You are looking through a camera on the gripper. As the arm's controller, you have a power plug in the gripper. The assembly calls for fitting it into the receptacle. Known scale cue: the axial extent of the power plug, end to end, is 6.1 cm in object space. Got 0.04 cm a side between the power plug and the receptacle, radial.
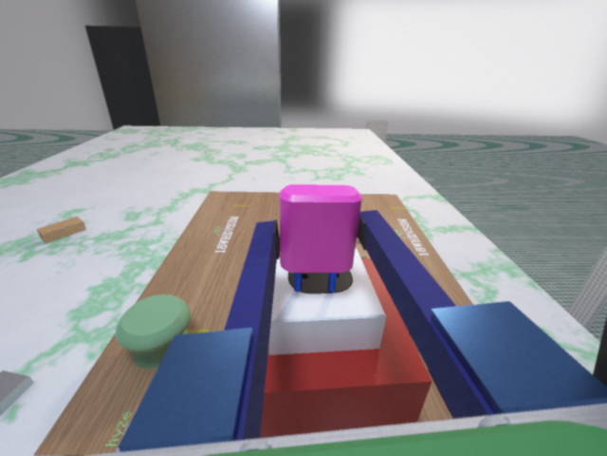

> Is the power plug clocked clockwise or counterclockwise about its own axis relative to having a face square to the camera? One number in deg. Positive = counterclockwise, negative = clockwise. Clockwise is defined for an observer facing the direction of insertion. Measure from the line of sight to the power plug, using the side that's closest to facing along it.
7
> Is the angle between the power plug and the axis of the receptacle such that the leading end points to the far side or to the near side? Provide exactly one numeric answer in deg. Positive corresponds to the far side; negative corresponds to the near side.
-1
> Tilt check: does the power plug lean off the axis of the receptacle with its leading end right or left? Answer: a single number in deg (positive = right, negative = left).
0
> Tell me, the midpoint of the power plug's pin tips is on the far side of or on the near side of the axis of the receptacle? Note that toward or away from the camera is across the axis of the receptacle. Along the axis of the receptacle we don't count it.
near side
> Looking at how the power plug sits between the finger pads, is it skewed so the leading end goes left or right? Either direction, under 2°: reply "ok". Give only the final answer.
left
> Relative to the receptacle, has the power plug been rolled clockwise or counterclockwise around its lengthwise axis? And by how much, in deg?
3° clockwise
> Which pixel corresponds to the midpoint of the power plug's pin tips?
(314, 290)
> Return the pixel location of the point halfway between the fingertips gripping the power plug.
(317, 228)
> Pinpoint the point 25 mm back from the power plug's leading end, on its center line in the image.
(316, 253)
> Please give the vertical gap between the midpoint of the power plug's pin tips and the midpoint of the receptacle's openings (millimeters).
1.1
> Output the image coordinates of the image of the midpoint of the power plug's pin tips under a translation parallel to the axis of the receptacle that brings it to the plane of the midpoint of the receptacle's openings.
(314, 291)
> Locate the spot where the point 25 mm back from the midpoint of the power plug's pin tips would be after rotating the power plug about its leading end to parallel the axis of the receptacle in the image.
(316, 253)
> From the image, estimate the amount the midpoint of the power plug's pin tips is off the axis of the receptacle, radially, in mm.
14.8
